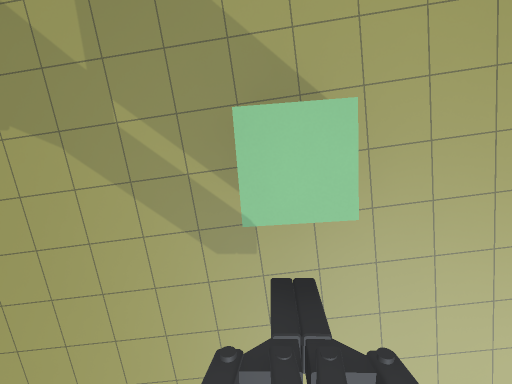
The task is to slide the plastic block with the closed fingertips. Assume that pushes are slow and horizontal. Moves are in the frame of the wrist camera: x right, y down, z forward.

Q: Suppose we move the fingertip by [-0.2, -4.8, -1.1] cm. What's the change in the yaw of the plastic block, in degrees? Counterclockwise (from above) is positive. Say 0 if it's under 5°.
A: 0
